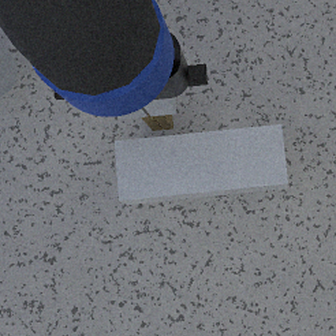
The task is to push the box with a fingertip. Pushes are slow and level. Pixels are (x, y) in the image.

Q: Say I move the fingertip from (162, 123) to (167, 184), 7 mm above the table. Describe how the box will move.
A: It slides, and turns counterclockwise by about 30° (seen from above).

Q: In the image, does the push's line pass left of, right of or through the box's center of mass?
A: Left of it

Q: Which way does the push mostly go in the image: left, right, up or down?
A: down
